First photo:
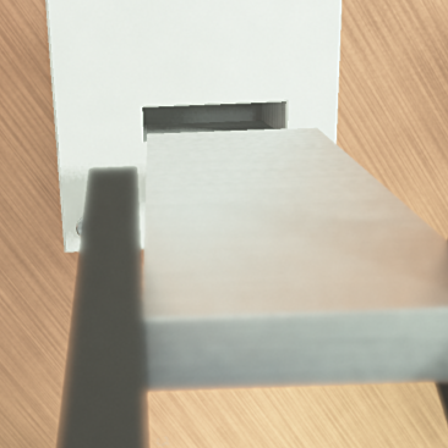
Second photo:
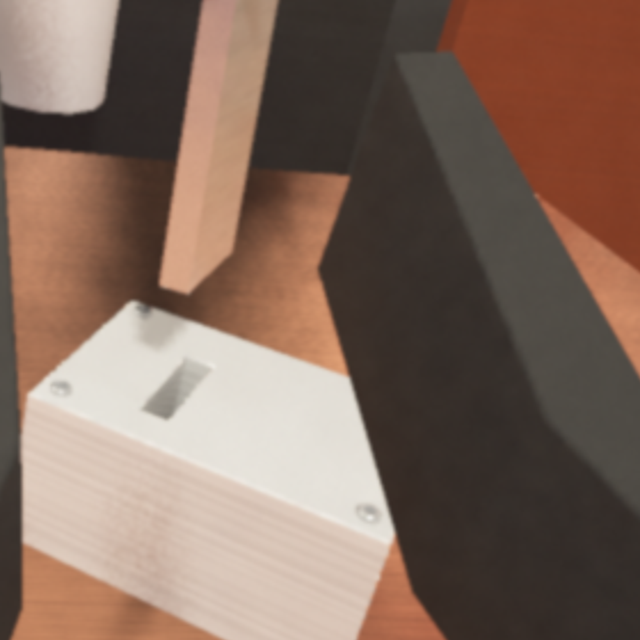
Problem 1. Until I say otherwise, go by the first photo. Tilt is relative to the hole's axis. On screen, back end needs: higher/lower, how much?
Higher, 3°

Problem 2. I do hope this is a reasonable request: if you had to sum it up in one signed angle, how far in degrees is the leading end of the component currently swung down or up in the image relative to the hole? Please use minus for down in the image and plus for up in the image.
+3°

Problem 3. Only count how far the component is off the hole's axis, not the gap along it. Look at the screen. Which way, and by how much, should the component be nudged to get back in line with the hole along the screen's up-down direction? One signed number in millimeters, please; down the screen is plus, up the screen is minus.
-1.5 mm

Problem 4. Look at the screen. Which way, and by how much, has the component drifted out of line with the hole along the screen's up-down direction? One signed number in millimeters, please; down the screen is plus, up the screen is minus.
+1.5 mm

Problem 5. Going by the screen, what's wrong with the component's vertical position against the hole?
It's low
